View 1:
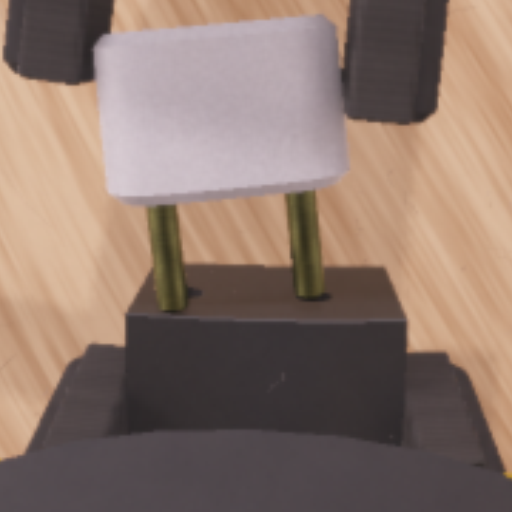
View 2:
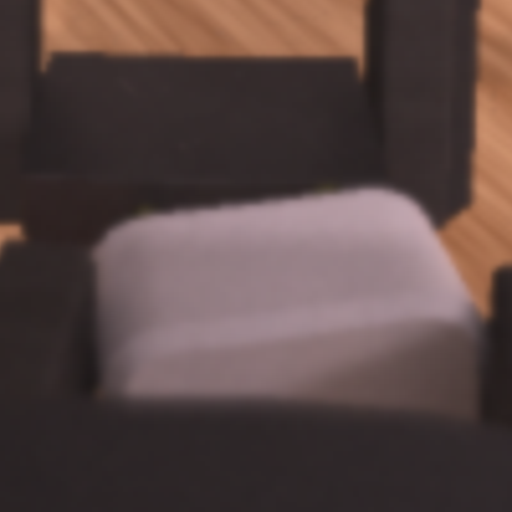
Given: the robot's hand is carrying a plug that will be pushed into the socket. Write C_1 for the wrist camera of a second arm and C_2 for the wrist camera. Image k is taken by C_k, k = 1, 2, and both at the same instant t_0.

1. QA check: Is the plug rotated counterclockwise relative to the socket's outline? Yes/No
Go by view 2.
Yes

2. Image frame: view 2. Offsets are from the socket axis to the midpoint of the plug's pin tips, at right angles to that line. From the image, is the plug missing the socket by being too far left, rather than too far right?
No

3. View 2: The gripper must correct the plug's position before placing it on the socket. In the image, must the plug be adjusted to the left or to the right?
To the left

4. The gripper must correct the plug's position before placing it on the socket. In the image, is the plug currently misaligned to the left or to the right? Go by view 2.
To the right

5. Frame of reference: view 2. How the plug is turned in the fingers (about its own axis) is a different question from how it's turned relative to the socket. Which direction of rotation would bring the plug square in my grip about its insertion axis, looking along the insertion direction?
Clockwise

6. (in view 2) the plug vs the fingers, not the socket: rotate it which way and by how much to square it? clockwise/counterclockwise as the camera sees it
clockwise, 5°

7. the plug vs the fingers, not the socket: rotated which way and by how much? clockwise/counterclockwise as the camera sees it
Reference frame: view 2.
counterclockwise, 5°

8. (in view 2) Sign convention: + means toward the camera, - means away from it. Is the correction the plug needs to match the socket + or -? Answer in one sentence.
The correction is -.

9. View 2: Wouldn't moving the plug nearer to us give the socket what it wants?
No

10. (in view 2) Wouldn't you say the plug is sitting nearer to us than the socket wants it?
Yes

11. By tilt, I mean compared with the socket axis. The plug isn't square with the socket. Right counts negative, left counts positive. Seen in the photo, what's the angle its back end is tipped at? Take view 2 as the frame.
-7°

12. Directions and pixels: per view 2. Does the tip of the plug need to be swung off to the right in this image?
Yes.
